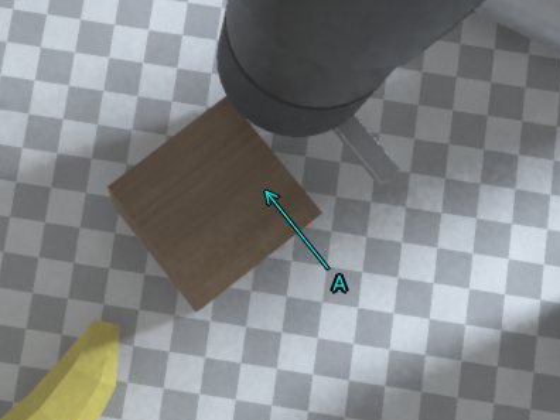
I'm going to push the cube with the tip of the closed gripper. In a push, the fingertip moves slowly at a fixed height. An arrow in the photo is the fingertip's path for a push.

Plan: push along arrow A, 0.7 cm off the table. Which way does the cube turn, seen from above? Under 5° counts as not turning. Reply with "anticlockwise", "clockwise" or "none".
anticlockwise

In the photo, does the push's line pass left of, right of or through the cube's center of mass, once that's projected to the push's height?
Right of it

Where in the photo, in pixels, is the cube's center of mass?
(210, 209)

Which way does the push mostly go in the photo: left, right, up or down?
up

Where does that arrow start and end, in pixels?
From (327, 268) to (266, 191)
